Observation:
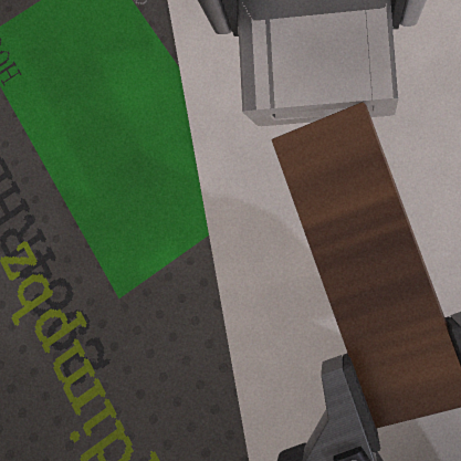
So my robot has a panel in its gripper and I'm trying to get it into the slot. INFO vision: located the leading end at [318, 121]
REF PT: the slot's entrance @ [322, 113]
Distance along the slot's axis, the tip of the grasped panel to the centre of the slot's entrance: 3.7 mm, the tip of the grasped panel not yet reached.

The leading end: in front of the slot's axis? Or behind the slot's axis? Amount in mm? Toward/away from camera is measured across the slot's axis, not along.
6.6 mm in front

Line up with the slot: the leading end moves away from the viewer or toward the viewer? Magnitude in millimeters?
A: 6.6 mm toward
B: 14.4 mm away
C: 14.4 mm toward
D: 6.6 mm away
D

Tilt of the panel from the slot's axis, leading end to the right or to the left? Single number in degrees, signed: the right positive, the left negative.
-16

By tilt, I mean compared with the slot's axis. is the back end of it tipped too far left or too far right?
right

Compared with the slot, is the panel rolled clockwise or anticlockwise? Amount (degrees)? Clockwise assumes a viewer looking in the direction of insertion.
10° anticlockwise

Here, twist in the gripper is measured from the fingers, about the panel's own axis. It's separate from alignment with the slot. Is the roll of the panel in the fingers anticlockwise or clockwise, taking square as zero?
anticlockwise

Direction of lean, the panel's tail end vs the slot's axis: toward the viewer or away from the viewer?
away

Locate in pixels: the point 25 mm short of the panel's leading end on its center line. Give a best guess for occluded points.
[351, 213]

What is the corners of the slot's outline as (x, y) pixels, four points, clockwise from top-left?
[270, 114], [373, 106], [372, 112], [275, 120]

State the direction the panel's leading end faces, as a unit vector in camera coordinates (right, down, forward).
[-0.34, -0.94, 0.05]

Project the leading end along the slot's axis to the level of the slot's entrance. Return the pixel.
[317, 107]

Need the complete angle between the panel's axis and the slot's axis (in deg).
16
